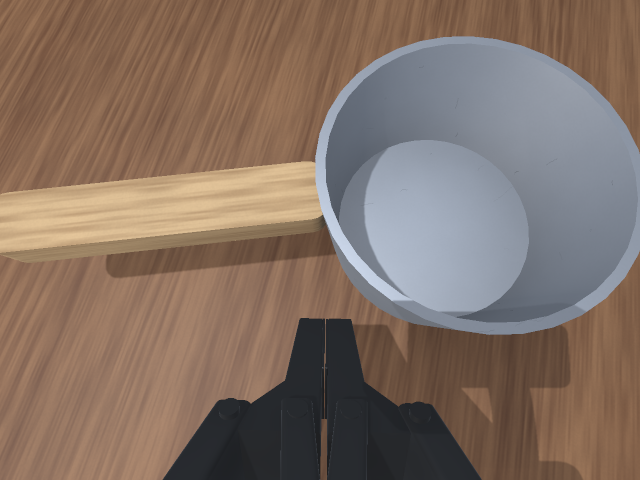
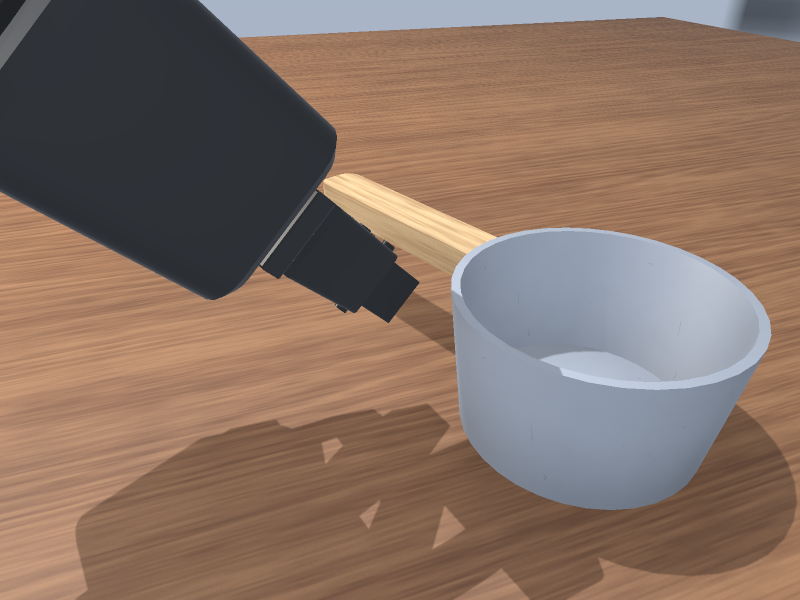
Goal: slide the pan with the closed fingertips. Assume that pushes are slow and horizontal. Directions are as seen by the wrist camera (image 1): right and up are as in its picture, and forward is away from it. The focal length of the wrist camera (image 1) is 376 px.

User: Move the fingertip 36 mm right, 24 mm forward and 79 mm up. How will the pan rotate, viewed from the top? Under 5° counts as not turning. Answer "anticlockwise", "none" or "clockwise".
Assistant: clockwise

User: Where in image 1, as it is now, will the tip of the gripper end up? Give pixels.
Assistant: (420, 117)

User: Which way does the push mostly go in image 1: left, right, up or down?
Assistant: up
